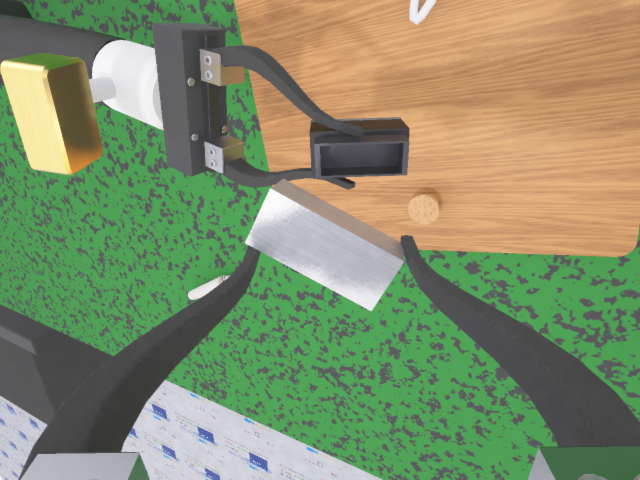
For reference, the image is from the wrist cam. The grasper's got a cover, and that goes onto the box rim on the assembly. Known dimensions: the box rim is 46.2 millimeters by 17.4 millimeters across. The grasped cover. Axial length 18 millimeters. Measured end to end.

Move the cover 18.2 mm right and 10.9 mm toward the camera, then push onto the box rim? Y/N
No. Swing the cover's tail end 7° right and 9° away from the camera, pivoting on its leading end. Roll it 28° counterclockwise, as seen from its tail end. Then make that move, and slide it straight on.
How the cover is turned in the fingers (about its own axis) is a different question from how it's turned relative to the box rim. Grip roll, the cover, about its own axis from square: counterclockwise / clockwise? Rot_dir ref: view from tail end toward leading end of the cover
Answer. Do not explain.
clockwise
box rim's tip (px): (361, 159)
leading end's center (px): (329, 235)
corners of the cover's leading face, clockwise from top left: (283, 178), (402, 243), (373, 288), (260, 227)
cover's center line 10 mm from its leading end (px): (325, 244)
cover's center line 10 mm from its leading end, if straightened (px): (330, 247)
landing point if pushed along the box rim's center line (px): (328, 185)
